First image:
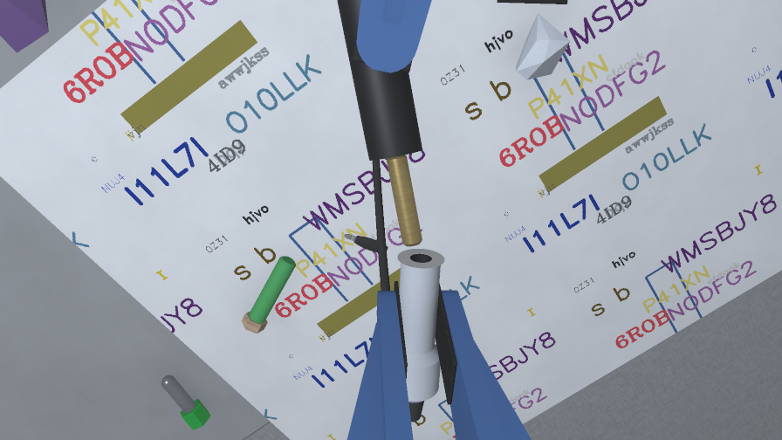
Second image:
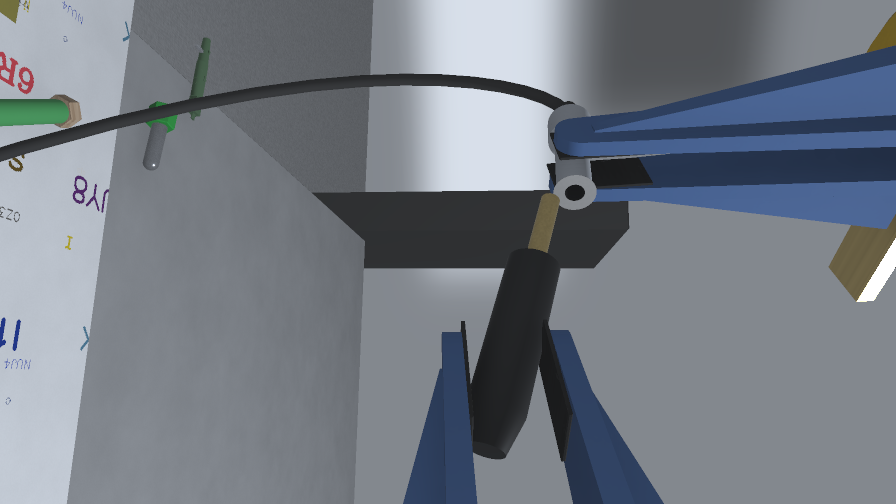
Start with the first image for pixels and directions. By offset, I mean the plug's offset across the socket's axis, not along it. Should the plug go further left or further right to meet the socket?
right
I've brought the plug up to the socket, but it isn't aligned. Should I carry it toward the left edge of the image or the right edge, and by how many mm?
The right edge, 2 mm
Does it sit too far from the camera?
Yes.
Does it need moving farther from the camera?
No.
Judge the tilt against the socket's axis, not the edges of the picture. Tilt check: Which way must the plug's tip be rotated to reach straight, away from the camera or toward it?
The tip must be rotated 9° away from the camera.
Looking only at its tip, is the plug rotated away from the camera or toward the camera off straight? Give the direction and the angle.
Toward the camera, 9°
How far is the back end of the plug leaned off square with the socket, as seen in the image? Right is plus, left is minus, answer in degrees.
-14°
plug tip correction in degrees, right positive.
-14
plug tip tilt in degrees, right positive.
14
